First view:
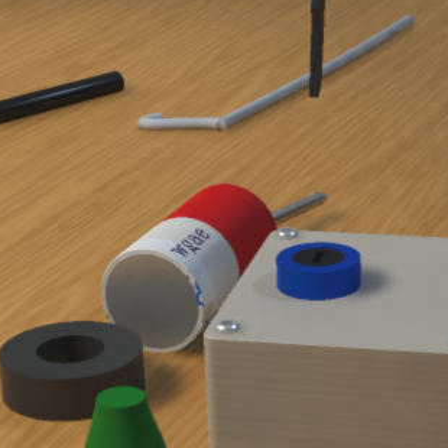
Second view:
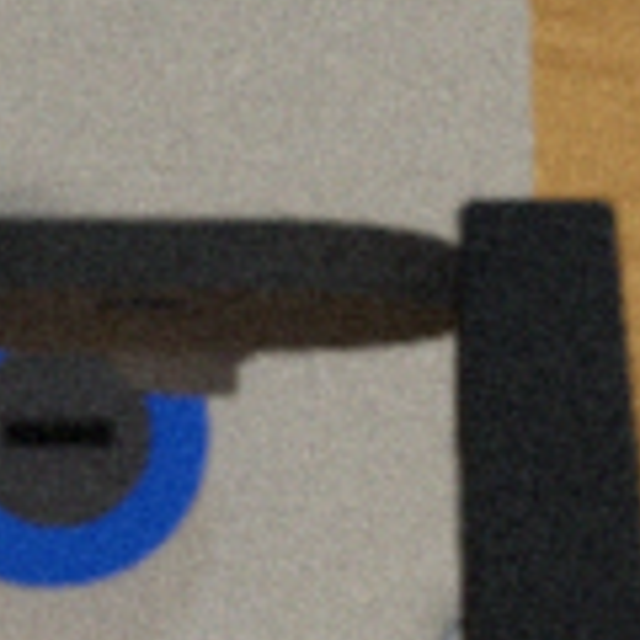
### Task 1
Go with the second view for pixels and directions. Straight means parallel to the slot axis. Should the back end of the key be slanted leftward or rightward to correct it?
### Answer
It should be slanted rightward.

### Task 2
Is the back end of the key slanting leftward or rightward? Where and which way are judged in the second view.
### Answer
It slants leftward.

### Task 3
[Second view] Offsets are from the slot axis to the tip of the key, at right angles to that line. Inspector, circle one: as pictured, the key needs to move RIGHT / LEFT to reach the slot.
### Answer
Left

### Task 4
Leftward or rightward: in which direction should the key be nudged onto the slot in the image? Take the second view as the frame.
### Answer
Leftward

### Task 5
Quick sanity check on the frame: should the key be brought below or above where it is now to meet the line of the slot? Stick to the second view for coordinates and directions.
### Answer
Below

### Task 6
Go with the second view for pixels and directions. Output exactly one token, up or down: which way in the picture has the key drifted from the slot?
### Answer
up
